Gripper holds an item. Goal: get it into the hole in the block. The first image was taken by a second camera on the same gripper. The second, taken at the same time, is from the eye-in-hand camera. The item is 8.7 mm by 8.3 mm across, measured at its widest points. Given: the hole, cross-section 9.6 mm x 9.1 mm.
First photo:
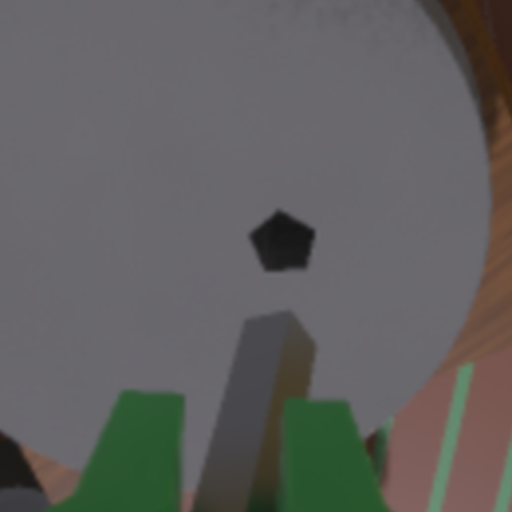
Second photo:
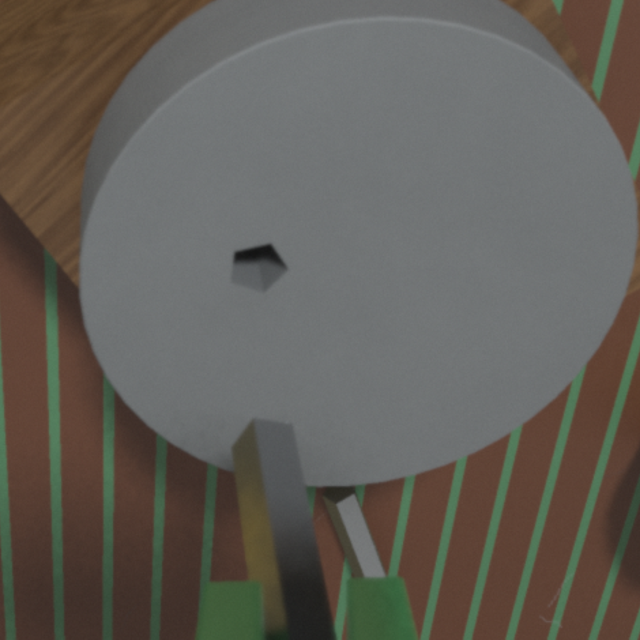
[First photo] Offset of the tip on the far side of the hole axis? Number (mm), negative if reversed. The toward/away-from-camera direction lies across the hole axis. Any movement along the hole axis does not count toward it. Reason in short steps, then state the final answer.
The first photo: tip at [276, 342], hole at [283, 243]
The second photo: tip at [265, 443], hole at [257, 268]
Let g be the gap along the axis, d the offset away from the first photo's camera, and s the offset to the right in the first photo
s ≈ 2.7 mm
In the first photo it looks 11.1 mm out along the axis: 0.34 g + 0.94 d - 0.02 s = 11.1
In the second photo it looks 23.0 mm out along the axis: 0.57 g - 0.78 d - 0.26 s = 23.0
Solving: g = 38.7 mm, d = -2.1 mm
=> -2.1
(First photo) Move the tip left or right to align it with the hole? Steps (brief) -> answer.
Tip at [276, 342], hole at [283, 243]
Gap along the axis ≈ 38.6 mm
Pushed straight in, it lands at [305, 234]
Its miss has a component of 19.5 px right
Scale that way ≈ 7.26 px/mm
Offset = 19.5 / 7.26 = 2.7 mm
=> left
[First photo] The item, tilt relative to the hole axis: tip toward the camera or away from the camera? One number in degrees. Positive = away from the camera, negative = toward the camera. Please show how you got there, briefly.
If it were straight, the item would be seen about 24° from end-on
It's seen about 28° from end-on
Its tail end leans 28 - 24 = 4° away from the camera, so its tip points toward the camera
=> -4
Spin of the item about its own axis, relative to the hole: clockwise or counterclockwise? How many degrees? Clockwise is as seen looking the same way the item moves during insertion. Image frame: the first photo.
clockwise, 27 degrees
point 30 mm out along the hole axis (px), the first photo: [258, 324]
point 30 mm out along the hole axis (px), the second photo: [280, 390]
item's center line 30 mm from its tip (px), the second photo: [293, 609]
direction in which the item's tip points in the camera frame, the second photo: [-0.12, -0.46, 0.88]
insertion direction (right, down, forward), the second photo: [-0.12, -0.53, 0.84]
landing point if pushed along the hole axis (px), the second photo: [238, 277]
